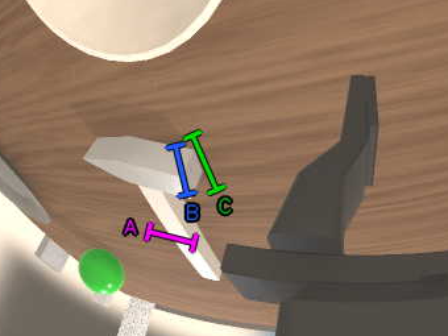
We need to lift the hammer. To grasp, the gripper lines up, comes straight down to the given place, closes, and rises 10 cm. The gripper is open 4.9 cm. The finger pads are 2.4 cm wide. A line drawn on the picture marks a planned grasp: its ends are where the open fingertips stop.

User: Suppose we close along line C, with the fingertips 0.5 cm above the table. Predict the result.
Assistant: It's held firmly, and lifts cleanly.
